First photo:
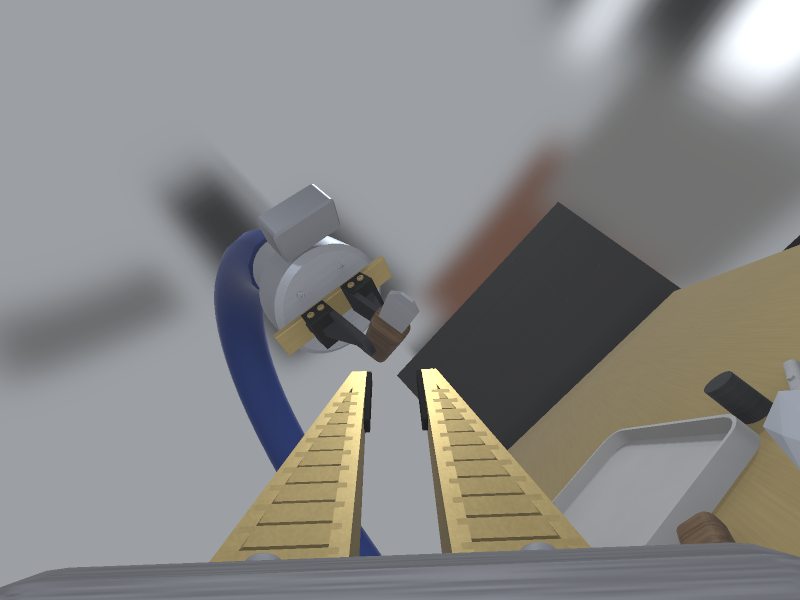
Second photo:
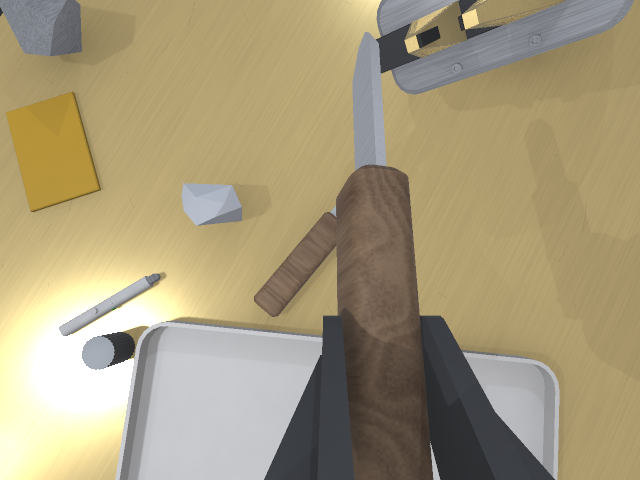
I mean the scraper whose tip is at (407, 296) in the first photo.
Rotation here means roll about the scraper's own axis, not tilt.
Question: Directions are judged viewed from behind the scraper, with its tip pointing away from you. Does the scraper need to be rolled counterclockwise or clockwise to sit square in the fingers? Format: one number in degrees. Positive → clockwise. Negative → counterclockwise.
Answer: -13

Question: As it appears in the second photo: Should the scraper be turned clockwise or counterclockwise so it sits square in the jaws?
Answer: counterclockwise

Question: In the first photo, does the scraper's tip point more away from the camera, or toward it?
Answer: toward
